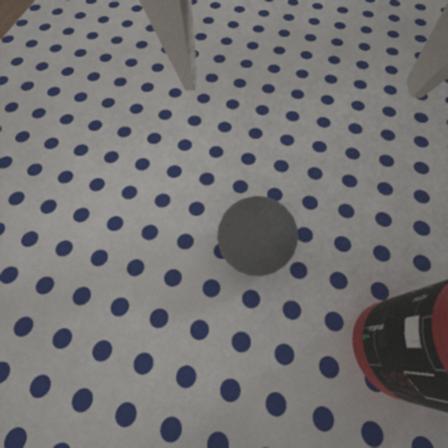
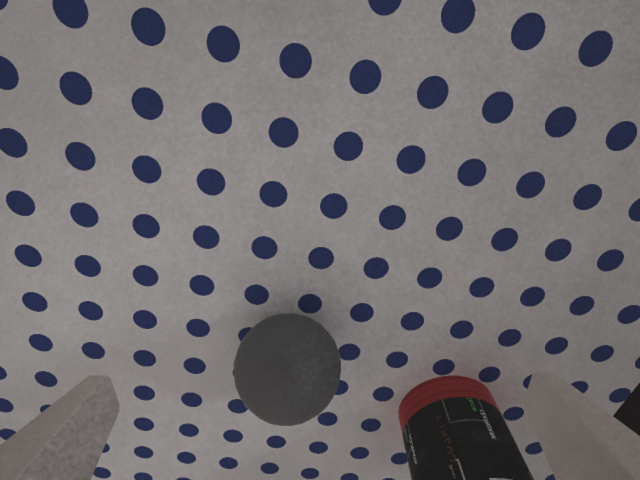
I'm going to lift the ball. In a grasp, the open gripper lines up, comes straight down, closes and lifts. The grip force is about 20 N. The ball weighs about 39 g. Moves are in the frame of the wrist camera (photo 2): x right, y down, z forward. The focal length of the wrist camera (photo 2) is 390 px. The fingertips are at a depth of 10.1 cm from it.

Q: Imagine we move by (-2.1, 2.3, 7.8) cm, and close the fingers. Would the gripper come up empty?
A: No
